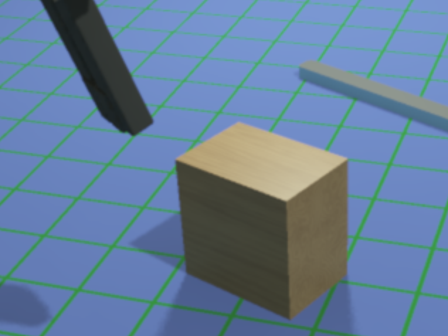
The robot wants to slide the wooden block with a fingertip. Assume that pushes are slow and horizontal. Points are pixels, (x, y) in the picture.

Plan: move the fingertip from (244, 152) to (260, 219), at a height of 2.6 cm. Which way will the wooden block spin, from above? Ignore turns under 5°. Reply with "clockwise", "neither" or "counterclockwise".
counterclockwise
